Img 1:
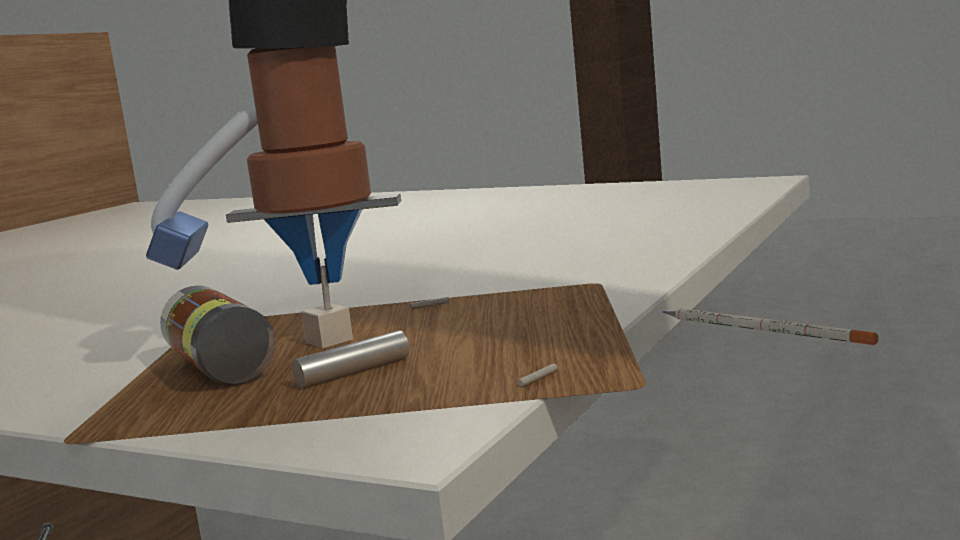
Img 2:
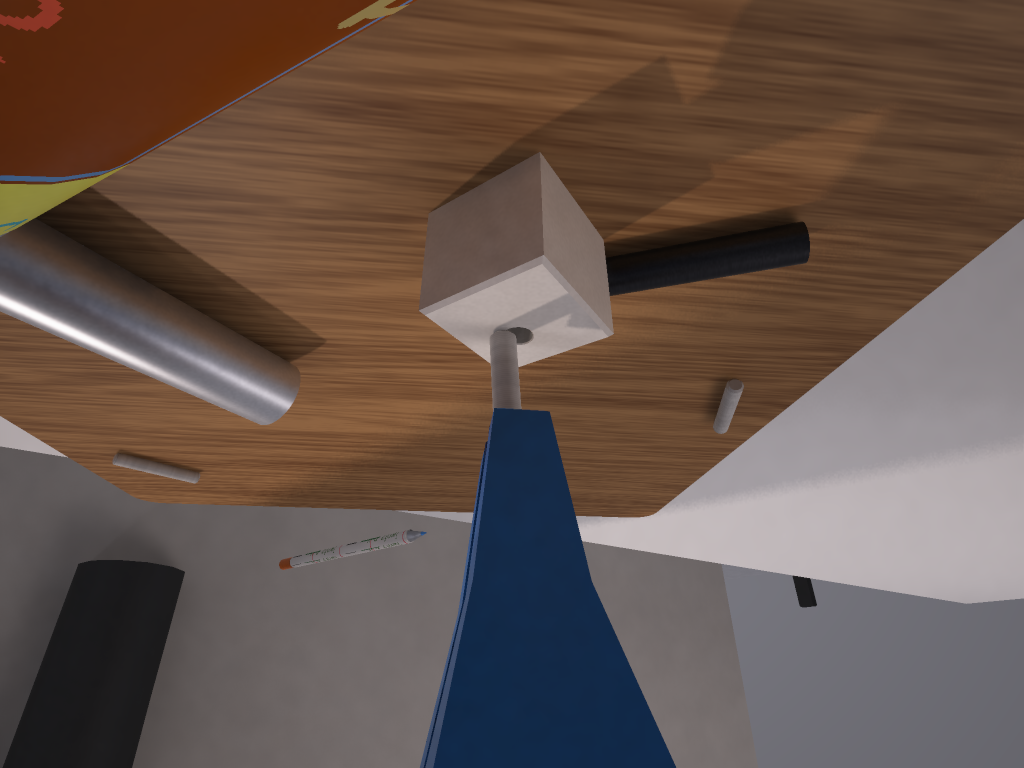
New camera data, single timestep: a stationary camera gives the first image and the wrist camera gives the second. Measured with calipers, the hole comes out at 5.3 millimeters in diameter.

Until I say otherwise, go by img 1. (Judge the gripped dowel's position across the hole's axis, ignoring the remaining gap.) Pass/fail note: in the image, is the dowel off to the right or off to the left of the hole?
Off to the left
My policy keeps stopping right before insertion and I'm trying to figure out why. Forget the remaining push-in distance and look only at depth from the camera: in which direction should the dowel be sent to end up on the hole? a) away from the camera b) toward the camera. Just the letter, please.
a
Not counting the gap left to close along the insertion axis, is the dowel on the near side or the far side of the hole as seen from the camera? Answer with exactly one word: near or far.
near
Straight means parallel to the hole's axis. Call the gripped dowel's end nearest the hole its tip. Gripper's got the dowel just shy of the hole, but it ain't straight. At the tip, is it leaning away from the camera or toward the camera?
Toward
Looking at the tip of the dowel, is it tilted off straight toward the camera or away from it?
Toward
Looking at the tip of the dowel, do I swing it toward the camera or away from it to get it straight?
Away
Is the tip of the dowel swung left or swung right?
It's swung left.
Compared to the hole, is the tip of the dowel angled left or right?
Left.
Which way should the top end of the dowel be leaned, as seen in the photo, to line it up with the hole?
Left
